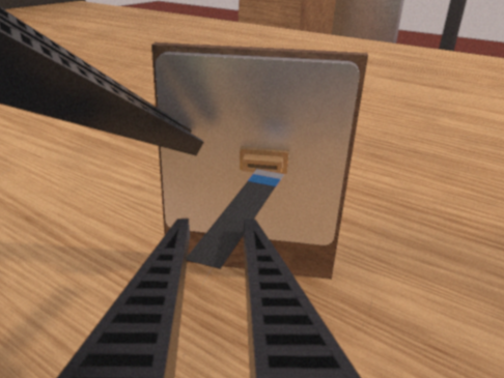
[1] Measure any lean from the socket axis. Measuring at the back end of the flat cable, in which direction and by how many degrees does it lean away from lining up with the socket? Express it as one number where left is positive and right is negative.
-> +12.0°

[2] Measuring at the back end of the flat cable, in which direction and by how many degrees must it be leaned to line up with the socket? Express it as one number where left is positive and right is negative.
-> -12.0°

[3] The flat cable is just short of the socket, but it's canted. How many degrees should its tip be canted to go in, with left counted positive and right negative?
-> +12.0°

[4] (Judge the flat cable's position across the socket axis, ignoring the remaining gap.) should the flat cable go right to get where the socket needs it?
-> no

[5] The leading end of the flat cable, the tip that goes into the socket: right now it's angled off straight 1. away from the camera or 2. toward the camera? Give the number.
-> 2

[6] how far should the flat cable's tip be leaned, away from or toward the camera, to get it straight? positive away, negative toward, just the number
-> +2.1°

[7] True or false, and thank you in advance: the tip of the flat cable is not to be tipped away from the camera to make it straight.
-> False

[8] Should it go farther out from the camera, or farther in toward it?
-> Farther out from the camera, 2.9 mm.
